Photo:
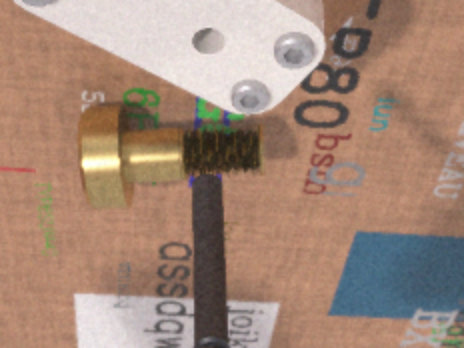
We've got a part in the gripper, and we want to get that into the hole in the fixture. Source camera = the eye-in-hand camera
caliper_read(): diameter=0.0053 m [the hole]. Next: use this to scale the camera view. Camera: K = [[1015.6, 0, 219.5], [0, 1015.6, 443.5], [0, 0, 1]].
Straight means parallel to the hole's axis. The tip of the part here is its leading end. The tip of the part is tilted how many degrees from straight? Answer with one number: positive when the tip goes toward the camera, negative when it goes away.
-6°
